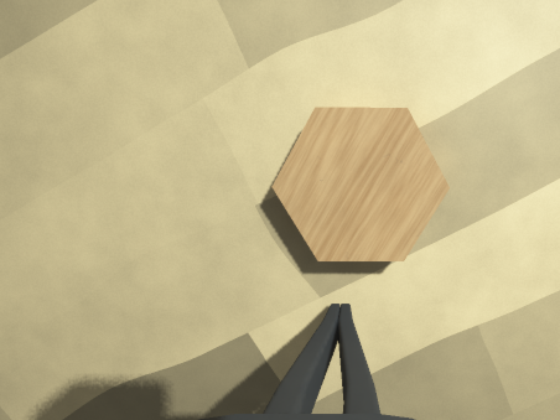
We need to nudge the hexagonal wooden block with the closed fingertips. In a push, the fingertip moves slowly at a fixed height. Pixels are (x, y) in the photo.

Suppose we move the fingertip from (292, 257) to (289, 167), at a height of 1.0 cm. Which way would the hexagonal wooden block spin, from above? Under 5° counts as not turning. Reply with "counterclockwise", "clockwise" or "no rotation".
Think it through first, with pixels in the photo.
In the photo, it goes mostly up.
The center of mass is at (361, 185).
The push's line passes left of the center of mass.
Pushing up, left of the center of mass, turns it clockwise.
Answer: clockwise
